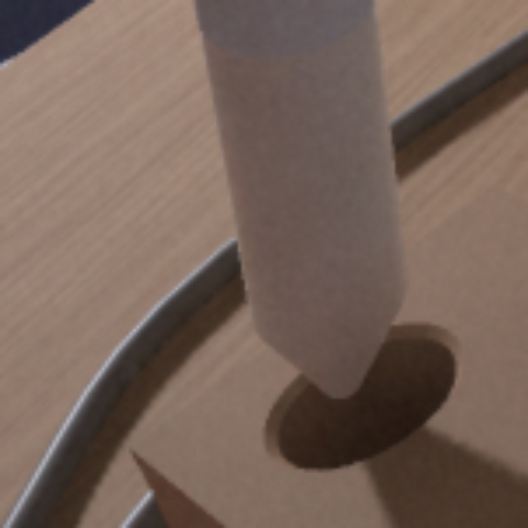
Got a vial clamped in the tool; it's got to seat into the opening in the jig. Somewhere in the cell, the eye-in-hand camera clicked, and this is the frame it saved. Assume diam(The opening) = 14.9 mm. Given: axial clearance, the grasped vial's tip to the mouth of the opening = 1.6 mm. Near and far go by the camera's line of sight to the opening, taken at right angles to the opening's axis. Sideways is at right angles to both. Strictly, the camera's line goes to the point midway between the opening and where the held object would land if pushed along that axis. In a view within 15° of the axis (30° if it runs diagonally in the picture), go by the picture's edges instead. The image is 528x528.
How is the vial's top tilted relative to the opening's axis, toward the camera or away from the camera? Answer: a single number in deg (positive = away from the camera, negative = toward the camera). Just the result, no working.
-15
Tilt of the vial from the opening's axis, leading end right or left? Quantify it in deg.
left, 9°
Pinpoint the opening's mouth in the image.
(365, 393)
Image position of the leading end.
(343, 383)
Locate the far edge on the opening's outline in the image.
(344, 348)
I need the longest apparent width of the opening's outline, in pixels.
198 px
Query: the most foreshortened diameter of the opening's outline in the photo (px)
102 px
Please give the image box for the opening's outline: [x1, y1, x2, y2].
[274, 330, 453, 463]
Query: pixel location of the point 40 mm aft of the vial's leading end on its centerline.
(290, 22)
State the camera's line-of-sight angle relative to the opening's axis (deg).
55°
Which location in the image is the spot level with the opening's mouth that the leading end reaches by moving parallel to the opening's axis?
(349, 398)
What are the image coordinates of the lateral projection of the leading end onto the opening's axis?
(358, 379)
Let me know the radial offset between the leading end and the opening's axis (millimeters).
1.3 mm
